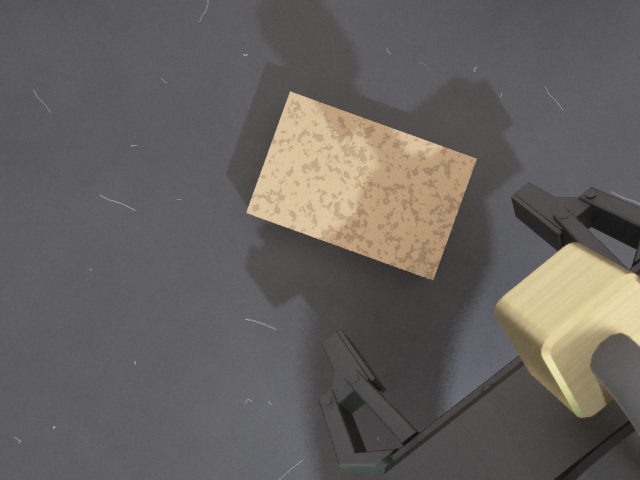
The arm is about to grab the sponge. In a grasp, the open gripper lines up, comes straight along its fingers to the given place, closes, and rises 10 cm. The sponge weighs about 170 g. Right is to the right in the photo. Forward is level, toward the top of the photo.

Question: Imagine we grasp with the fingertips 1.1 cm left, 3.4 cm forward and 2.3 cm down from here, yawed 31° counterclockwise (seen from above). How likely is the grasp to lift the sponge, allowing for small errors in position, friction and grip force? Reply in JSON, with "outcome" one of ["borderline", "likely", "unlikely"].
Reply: {"outcome": "likely"}
